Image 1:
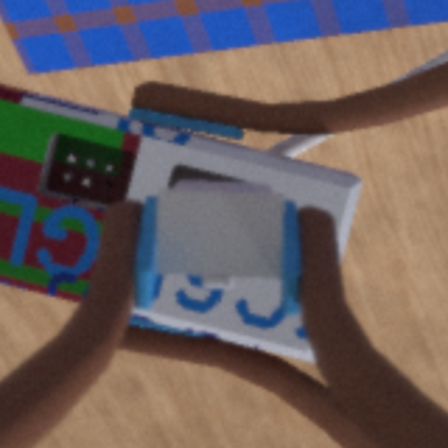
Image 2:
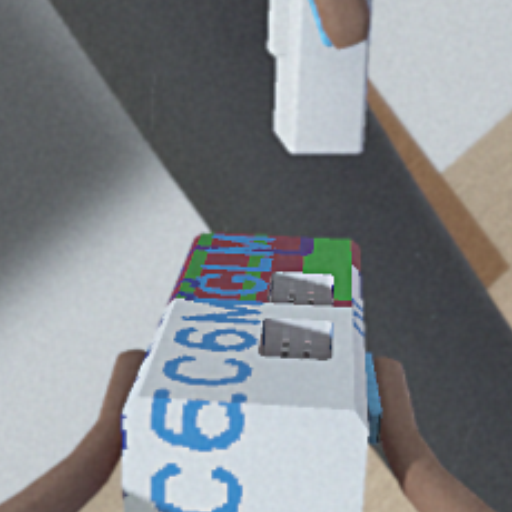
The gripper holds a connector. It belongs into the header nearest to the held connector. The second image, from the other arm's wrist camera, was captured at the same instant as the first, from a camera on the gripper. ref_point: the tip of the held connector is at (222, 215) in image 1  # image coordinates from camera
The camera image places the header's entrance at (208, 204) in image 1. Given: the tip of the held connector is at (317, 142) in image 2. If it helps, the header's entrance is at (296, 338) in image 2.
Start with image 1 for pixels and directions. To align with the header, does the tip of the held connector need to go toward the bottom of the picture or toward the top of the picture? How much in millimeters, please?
0.7 mm down
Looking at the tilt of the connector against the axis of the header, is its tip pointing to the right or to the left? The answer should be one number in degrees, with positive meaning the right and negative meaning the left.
+0.6
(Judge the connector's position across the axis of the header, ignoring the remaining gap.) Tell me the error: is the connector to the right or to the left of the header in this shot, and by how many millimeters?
To the right, 1.9 millimeters
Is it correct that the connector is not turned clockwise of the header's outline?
Yes
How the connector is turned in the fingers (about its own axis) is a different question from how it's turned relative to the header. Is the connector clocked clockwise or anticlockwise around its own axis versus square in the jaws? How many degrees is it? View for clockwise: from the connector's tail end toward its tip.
0.0°
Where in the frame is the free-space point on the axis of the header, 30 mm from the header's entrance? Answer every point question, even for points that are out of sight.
(204, 228)
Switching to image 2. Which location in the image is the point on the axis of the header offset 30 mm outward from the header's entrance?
(310, 70)
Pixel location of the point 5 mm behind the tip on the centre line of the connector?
(319, 94)
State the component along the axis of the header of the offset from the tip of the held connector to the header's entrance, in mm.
22.9
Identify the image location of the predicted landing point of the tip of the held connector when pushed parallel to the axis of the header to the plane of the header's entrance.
(306, 344)
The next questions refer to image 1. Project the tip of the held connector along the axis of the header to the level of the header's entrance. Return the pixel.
(223, 199)
